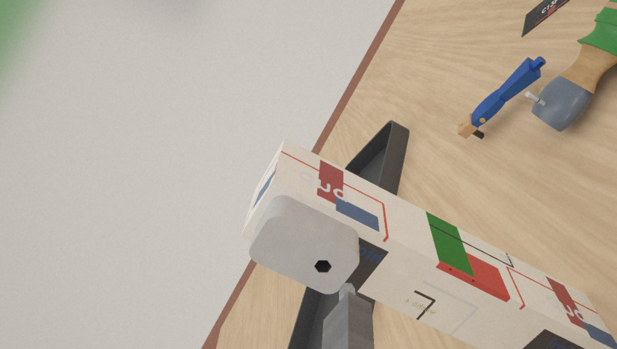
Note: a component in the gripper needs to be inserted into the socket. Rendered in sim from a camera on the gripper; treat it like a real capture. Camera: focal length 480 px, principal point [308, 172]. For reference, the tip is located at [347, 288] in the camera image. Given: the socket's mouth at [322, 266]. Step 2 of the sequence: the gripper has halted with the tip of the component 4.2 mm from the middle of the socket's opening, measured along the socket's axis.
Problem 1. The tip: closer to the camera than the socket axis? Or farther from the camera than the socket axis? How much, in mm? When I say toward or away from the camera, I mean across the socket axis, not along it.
Farther, 3 mm

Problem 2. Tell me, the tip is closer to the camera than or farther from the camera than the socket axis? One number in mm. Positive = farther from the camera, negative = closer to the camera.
3
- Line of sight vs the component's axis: 40.5 deg
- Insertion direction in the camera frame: [0.07, -0.47, 0.88]
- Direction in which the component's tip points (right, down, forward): [0.07, -0.45, 0.89]
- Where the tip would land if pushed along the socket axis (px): [347, 277]
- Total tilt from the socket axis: 1.1 deg
